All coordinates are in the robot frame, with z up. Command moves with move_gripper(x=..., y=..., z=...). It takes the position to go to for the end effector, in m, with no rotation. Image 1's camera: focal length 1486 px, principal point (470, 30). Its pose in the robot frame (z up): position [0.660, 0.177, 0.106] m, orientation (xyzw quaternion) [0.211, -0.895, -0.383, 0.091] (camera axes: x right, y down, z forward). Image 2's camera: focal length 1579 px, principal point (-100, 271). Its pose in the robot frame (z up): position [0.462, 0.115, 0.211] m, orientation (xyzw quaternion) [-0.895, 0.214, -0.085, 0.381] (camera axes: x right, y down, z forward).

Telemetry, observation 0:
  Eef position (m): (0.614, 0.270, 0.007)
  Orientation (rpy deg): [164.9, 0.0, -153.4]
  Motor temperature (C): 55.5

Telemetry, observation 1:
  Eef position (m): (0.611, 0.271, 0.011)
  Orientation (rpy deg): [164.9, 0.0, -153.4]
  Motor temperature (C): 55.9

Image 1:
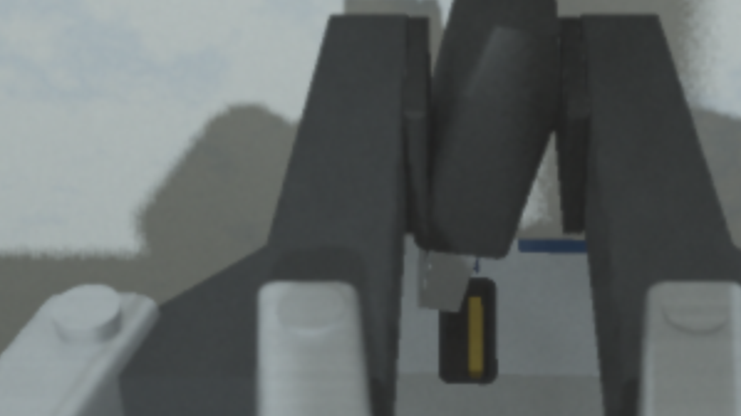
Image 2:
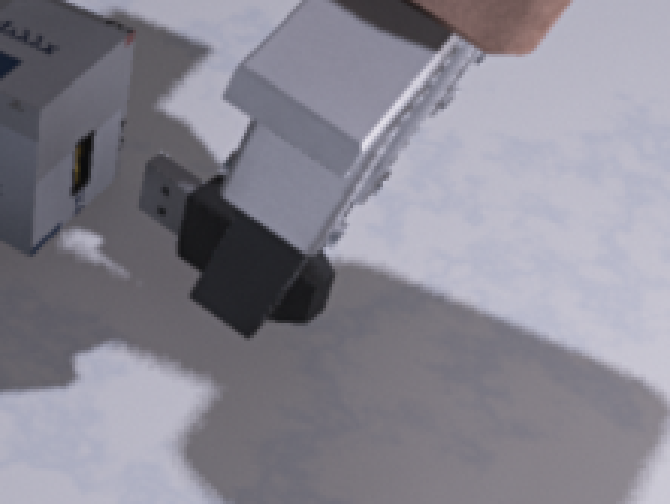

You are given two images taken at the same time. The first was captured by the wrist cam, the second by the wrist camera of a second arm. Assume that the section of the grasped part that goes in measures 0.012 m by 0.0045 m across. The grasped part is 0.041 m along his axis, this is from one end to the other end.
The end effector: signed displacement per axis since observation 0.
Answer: (-0.003, 0.001, 0.004)
